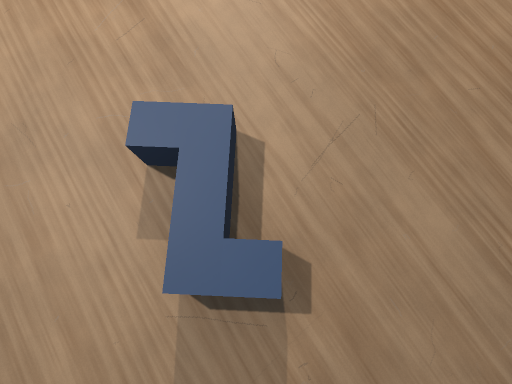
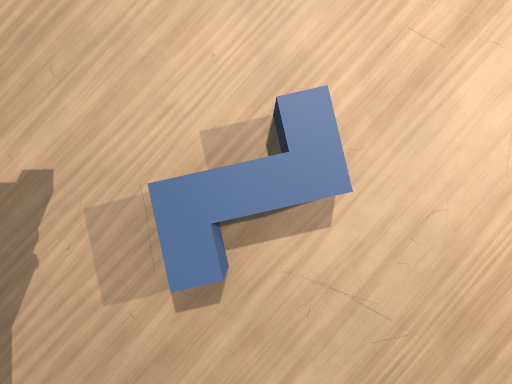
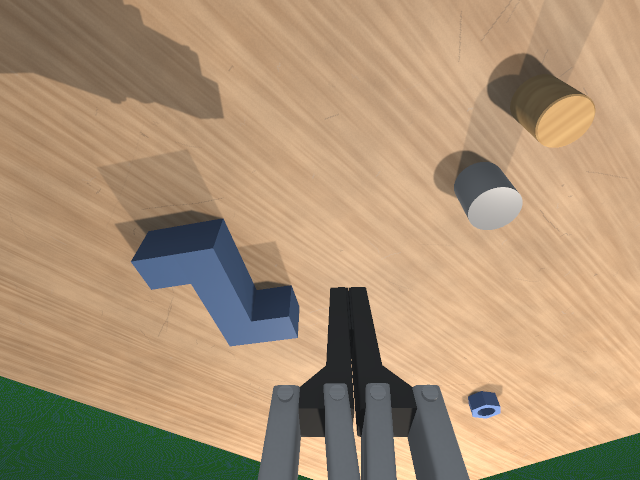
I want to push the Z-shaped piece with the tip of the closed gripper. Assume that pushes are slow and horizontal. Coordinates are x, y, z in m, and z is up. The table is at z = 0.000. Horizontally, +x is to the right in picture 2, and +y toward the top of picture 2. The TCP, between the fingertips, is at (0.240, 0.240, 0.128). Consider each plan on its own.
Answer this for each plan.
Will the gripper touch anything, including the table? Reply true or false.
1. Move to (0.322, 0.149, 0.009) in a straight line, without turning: true
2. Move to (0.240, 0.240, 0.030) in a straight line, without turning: false
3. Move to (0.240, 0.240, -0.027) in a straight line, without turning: true
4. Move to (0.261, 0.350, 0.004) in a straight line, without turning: true
